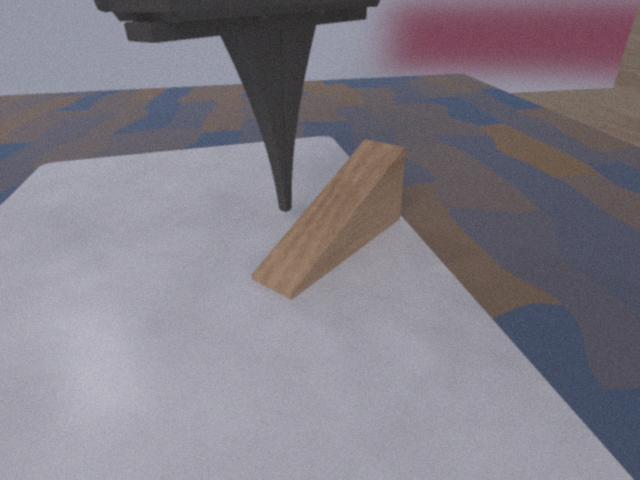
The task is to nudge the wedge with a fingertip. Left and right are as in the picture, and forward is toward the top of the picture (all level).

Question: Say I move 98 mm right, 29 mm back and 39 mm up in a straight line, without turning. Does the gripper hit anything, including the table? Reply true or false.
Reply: true
